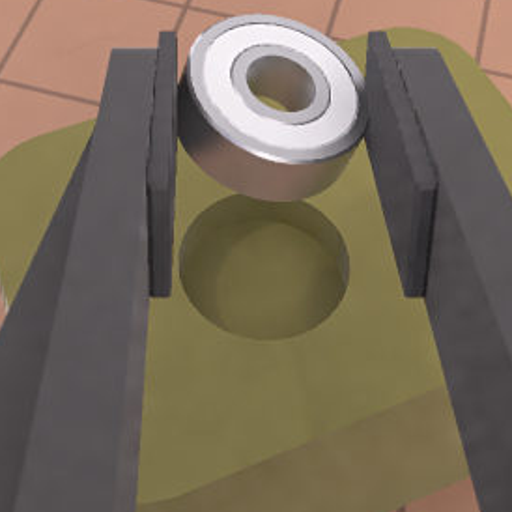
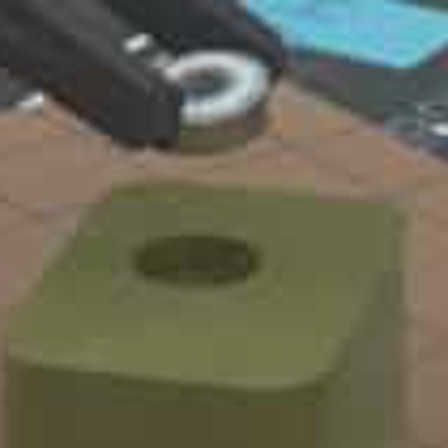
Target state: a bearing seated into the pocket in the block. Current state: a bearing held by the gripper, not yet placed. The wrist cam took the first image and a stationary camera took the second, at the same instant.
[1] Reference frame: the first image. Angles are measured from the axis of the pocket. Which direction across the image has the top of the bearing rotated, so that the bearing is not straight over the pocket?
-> Right
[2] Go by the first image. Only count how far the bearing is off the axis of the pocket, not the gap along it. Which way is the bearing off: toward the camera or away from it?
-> Away from the camera, 1.8 mm.
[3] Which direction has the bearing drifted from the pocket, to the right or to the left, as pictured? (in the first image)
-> It has drifted to the left.
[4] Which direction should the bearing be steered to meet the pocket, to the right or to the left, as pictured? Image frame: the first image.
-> It should be steered to the right.
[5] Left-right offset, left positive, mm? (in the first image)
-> 1.2 mm
